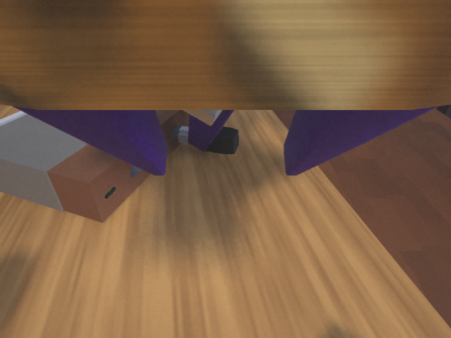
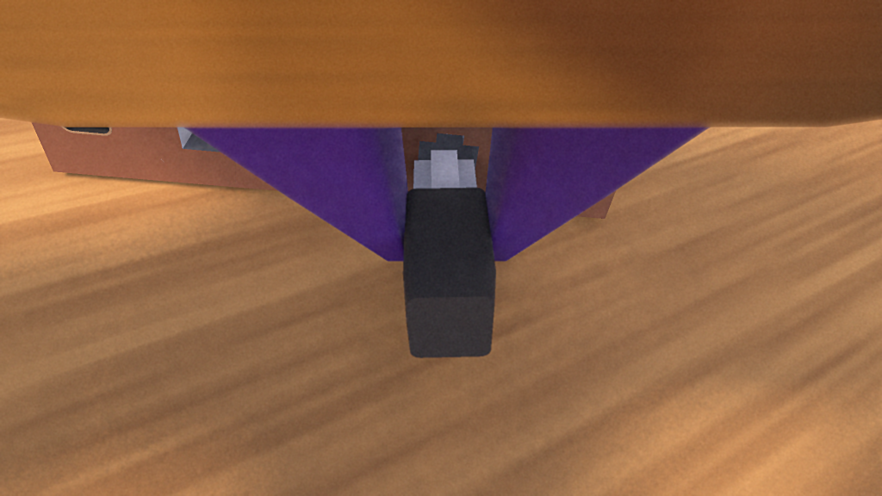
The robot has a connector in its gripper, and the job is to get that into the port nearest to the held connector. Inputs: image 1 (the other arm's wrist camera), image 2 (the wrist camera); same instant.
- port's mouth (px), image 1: (175, 132)
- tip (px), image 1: (181, 134)
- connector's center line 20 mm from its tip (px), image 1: (207, 137)
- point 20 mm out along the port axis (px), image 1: (201, 137)
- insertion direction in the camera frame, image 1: [-0.94, -0.21, 0.27]
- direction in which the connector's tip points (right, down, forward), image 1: [-0.95, -0.16, 0.27]
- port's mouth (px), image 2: (447, 158)
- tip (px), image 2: (443, 173)
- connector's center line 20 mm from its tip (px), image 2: (446, 237)
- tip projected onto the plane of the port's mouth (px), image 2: (444, 159)
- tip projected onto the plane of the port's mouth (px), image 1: (175, 133)

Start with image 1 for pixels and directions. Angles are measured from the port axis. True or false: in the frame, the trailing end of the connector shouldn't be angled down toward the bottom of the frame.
False

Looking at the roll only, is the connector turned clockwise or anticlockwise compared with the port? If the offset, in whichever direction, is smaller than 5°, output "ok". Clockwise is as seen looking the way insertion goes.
anticlockwise

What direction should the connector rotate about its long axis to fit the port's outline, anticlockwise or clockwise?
clockwise

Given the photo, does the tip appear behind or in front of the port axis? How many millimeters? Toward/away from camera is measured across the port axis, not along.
0 mm

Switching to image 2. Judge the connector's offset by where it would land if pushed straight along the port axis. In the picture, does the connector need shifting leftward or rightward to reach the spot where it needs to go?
It needs shifting rightward.

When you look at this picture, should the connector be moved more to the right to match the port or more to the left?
right
